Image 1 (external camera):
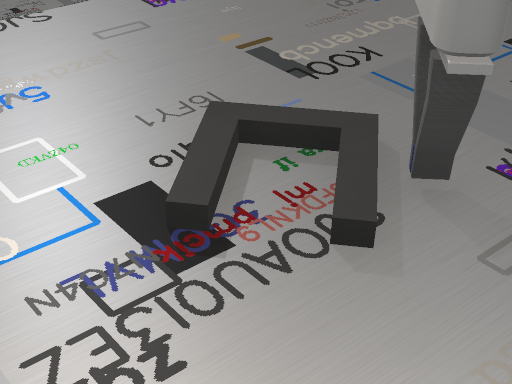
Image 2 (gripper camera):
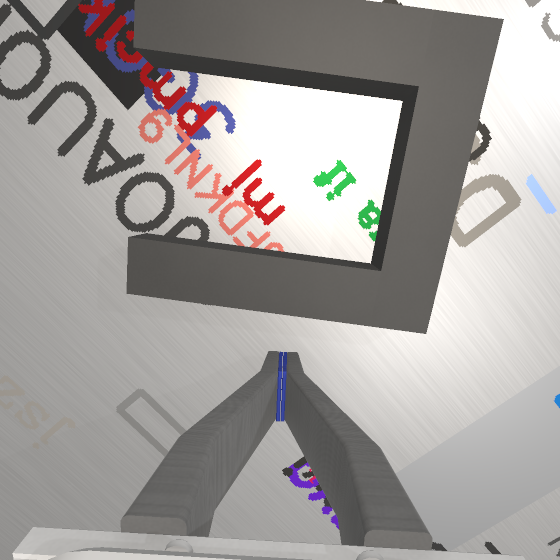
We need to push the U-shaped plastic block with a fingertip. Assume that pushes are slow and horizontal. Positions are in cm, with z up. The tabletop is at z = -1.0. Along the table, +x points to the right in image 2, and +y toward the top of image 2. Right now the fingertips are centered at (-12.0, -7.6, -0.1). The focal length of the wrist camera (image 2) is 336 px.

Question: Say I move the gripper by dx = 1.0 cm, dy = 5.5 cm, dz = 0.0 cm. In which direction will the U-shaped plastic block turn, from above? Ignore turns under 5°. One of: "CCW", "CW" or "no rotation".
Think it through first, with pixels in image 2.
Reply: The push goes from (282, 374) to (307, 251).
In image 2, it goes mostly up.
The center of mass is at (322, 176).
The push's line passes through the center of mass.
Pushing up, through the center of mass, slides it with almost no turn.
Answer: no rotation
